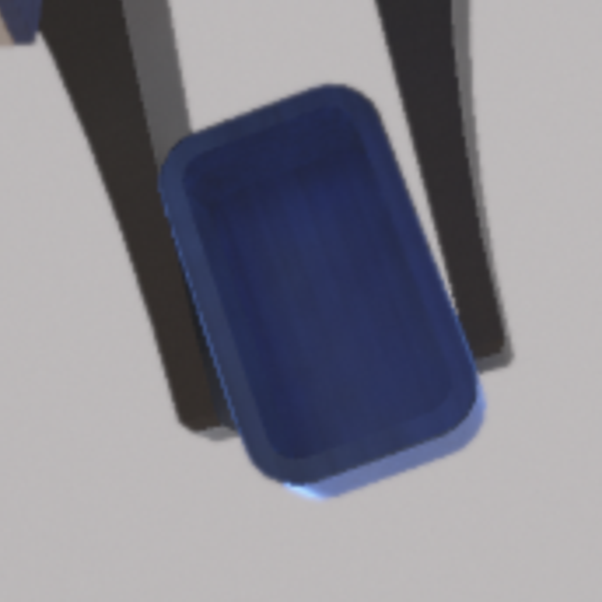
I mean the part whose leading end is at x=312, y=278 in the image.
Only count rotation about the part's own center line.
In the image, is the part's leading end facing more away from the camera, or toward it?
Toward
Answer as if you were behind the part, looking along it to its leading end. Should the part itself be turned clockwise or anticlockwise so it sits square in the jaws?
Anticlockwise
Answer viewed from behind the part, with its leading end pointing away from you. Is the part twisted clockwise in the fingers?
Yes
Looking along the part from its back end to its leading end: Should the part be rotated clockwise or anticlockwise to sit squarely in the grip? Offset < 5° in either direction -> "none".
Anticlockwise
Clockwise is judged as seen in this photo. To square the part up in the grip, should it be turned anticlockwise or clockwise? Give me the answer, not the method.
Clockwise
